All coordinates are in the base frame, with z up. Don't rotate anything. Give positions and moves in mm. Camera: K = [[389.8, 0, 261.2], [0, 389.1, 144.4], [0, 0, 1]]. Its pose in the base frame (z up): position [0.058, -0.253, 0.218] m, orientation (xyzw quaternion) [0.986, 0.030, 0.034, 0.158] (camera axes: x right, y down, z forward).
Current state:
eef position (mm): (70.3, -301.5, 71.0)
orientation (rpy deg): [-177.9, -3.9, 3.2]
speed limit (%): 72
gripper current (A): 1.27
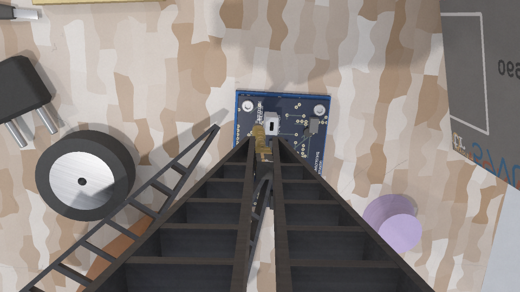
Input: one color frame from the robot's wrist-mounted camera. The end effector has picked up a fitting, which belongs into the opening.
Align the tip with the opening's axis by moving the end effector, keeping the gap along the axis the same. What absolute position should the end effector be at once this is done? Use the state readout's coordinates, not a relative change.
(78.5, -302.3, 71.0)
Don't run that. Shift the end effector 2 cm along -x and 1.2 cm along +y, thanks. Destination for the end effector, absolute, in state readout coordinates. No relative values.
(50.3, -289.5, 71.0)
